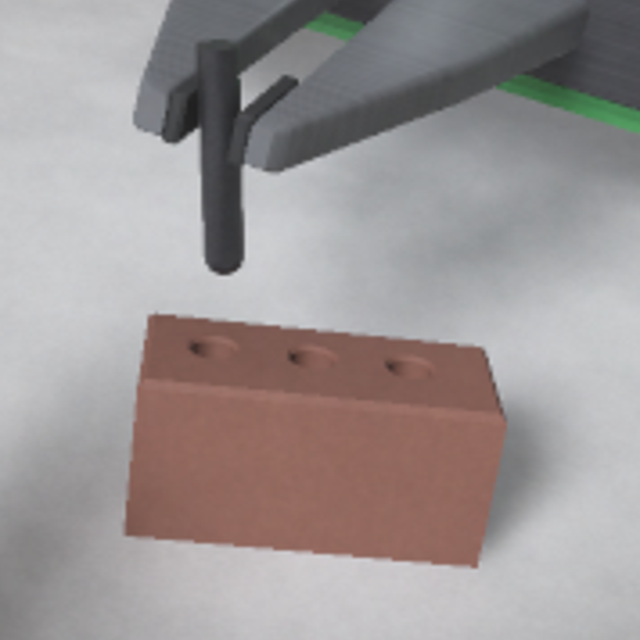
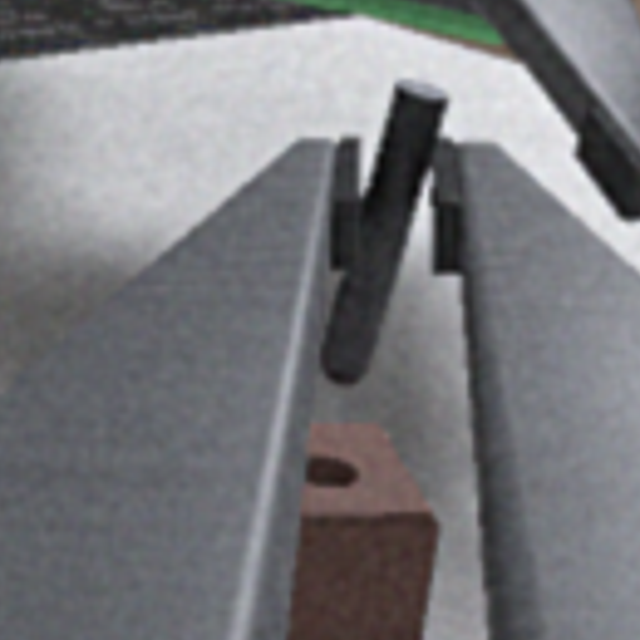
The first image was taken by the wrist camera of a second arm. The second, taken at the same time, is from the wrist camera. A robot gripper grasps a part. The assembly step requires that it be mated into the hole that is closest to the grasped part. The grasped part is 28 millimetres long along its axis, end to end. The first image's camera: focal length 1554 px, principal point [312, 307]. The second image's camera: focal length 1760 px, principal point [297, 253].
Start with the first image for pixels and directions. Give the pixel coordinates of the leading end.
[224, 273]

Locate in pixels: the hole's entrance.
[214, 347]

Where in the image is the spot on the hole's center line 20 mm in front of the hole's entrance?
[231, 193]

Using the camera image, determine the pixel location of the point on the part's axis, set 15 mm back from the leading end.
[220, 153]

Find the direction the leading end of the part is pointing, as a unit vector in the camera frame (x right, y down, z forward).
[0.01, 0.92, 0.40]

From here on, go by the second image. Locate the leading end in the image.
[338, 382]

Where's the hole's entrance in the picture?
[326, 471]

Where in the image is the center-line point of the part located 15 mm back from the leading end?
[383, 228]

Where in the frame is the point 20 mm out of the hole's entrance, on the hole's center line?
[353, 267]

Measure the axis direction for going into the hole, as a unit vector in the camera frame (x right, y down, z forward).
[-0.11, 0.93, 0.34]

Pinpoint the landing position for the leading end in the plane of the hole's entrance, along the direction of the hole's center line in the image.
[325, 477]

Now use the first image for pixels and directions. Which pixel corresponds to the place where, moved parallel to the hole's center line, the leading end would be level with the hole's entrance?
[216, 343]

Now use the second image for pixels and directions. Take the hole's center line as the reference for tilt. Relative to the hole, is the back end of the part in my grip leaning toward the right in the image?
Yes

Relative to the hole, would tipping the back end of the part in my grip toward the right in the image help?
No

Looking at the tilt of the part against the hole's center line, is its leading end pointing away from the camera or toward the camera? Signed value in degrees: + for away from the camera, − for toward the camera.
-0.7
